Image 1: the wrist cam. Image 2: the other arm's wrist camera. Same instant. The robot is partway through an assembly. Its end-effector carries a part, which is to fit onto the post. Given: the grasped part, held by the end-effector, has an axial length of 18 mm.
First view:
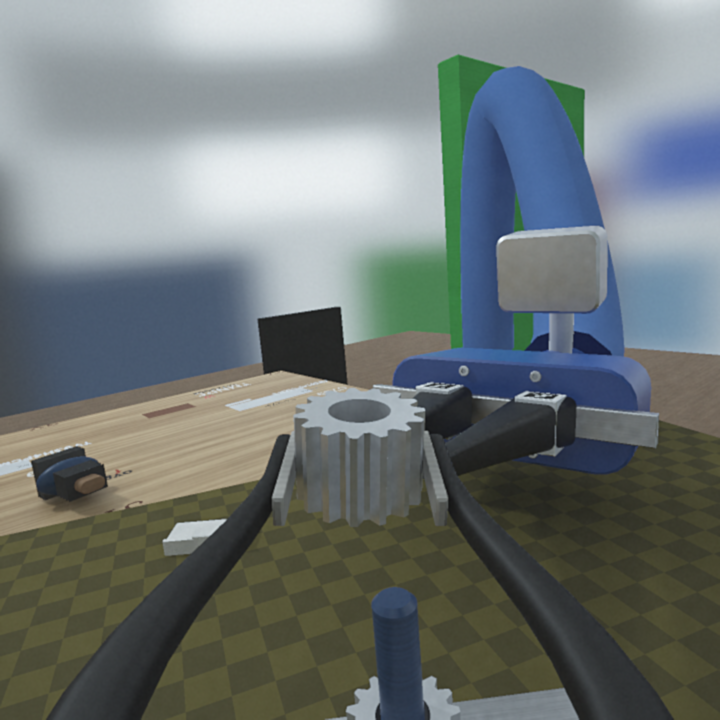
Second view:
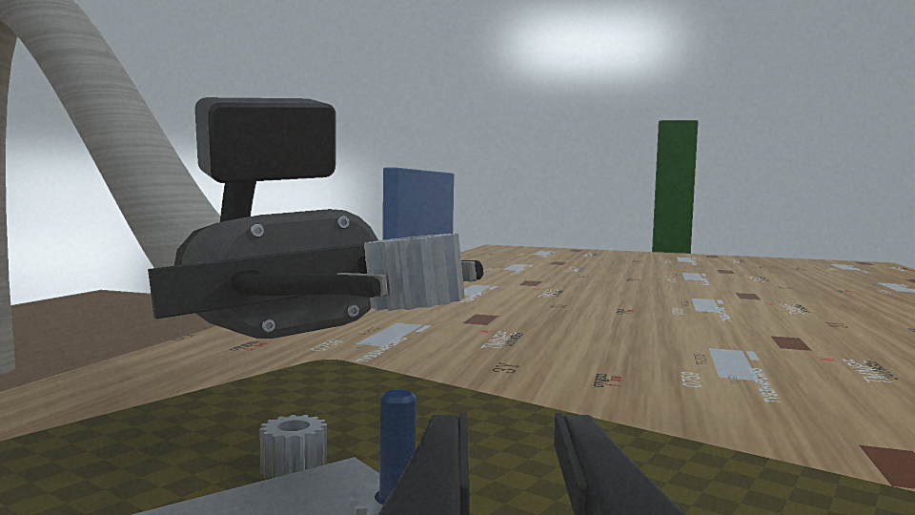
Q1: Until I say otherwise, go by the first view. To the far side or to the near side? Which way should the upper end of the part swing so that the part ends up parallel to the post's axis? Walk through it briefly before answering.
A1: If it were straight, the part would be seen about 65° from end-on
It's seen about 59° from end-on
Its upper end leans 65 - 59 = 6° to the near side, so its leading end points to the far side
Final answer: far side
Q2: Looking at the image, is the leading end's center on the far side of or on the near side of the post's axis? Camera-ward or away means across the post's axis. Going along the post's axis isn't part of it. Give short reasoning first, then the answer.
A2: The first view: leading end at (359, 490), post at (393, 597)
The second view: leading end at (418, 302), post at (398, 393)
Let g be the gap along the axis, d the offset away from the first view's camera, and s the offset to the right in the first view
s ≈ -5.5 mm
In the first view it looks 20.9 mm out along the axis: 0.81 g + 0.58 d + 0.02 s = 20.9
In the second view it looks 24.7 mm out along the axis: 0.95 g - 0.26 d - 0.15 s = 24.7
Solving: g = 25.4 mm, d = 0.8 mm
Final answer: far side
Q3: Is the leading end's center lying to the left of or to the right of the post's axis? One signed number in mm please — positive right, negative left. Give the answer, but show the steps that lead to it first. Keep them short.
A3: Leading end at (359, 490), post at (393, 597)
Gap along the axis ≈ 25.2 mm
Pushed straight on, it lands at (368, 597)
Its miss has a component of 25.2 px left
Scale that way ≈ 4.59 px/mm
Offset = 25.2 / 4.59 = 5.5 mm
Final answer: -5.5
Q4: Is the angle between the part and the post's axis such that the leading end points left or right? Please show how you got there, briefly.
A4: Leading end at (359, 490)
10 mm back along its center line: (359, 446)
If it were straight, that would be at (355, 444)
The difference has a component of 3.8 px right
At about 4.88 px/mm, that's 3.8 / 4.88 = 0.8 mm
Its upper end leans asin(0.8 / 10) = 5° that way, so its leading end points left
Final answer: left
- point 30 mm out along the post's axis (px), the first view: (384, 468)
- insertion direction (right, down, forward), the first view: [0.08, 0.98, 0.19]
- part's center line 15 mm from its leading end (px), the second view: (412, 248)
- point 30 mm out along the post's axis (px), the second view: (399, 286)
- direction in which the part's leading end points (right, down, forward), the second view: [0.10, 0.99, 0.06]
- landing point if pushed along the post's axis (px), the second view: (416, 391)
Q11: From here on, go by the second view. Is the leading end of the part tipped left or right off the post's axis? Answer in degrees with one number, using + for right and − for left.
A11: 7
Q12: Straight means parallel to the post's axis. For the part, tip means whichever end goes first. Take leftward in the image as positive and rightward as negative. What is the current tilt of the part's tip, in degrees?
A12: -7°
